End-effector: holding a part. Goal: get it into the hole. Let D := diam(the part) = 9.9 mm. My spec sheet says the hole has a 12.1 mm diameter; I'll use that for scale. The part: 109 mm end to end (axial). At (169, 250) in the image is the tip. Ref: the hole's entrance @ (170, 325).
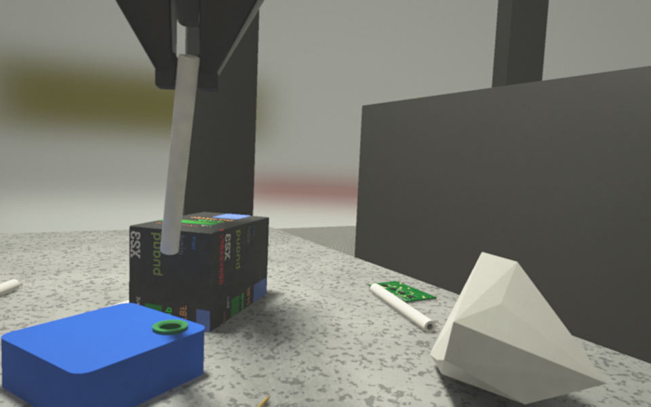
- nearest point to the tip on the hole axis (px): (171, 250)

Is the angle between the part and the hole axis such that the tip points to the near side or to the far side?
far side

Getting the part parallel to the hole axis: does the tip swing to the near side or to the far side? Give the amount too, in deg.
near side, 20°
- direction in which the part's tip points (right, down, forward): [-0.22, 0.90, 0.38]

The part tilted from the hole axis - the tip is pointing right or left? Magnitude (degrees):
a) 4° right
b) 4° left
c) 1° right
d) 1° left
b

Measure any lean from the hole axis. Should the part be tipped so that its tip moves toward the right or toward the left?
Its tip should move toward the right.
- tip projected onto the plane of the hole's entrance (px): (168, 325)
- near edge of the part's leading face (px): (169, 254)
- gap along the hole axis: 44.0 mm
